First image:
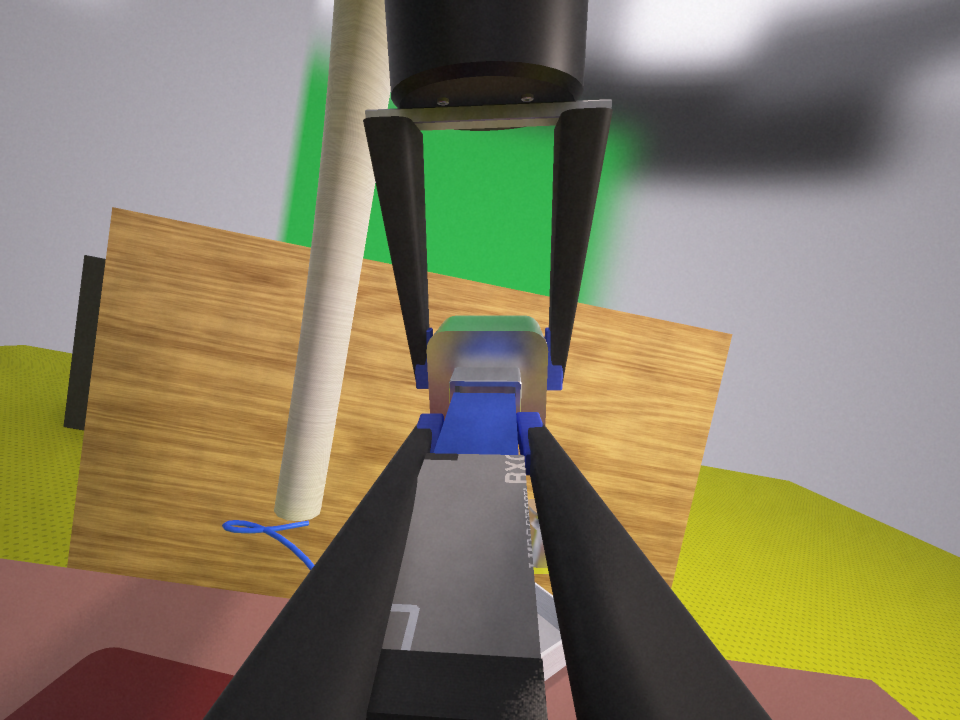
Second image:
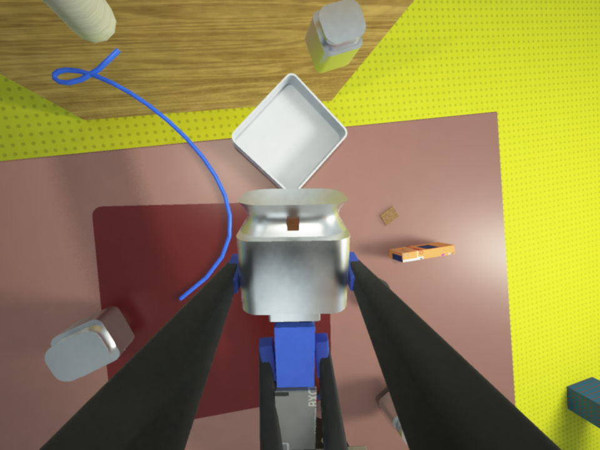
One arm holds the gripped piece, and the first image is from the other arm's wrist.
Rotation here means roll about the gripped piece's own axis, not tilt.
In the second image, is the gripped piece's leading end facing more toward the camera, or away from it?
Away
